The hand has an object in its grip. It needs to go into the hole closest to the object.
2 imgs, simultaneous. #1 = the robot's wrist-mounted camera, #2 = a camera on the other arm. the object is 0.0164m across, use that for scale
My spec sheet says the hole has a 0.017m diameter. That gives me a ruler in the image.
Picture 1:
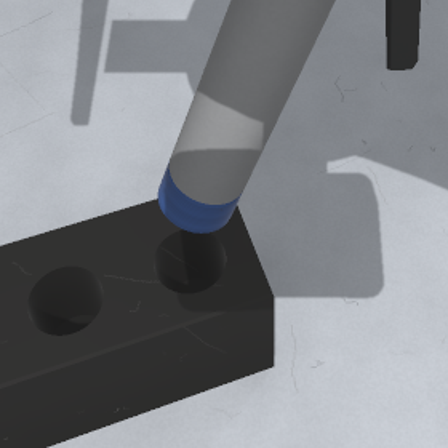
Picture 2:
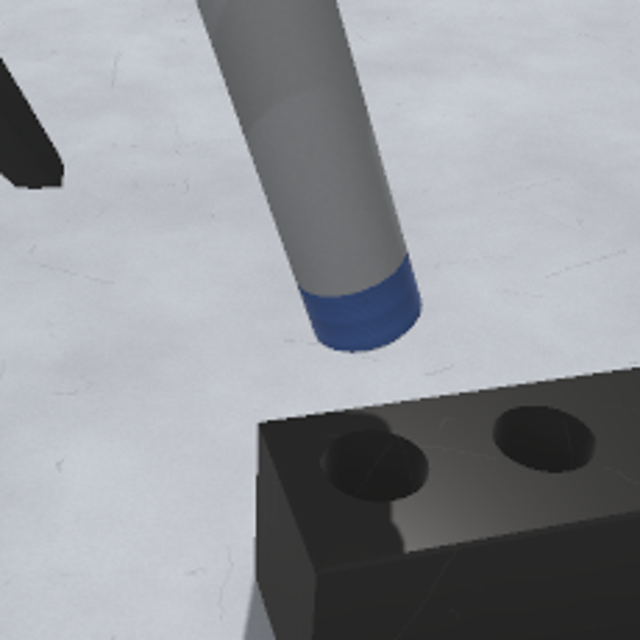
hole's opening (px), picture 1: [189, 260]
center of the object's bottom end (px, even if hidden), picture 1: [194, 202]
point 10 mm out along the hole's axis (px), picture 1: [186, 236]
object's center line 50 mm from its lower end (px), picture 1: [266, 35]
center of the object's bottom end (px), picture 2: [369, 321]
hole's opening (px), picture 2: [375, 464]
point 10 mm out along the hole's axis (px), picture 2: [380, 414]
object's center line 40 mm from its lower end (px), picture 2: [290, 75]
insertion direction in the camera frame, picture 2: [-0.04, 0.84, 0.55]
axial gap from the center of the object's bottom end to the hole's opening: 25.9 mm
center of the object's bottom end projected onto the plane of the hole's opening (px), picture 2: [357, 456]
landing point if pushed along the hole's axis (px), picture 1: [201, 266]
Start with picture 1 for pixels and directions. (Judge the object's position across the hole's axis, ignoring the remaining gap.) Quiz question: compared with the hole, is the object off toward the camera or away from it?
Toward it
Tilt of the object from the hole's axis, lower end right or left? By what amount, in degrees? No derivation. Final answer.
left, 19°
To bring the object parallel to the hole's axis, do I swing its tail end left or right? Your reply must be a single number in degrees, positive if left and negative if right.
19
